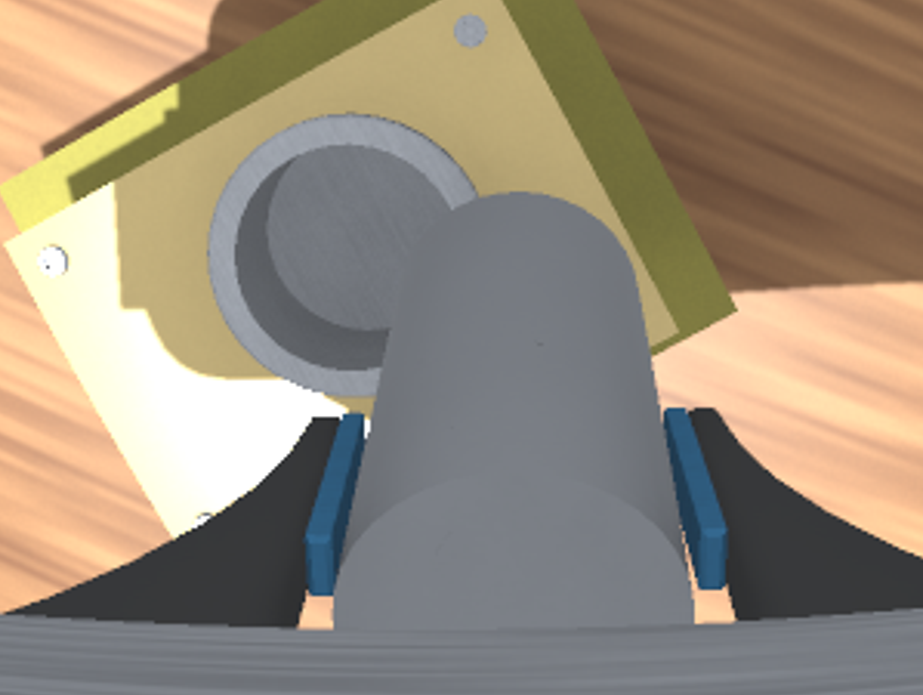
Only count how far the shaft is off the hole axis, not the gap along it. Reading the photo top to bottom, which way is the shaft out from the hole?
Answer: Toward the bottom

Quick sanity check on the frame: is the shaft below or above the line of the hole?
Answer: Below

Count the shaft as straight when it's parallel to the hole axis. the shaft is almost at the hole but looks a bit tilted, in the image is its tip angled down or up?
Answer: its tip is angled up.

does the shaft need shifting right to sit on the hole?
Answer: no
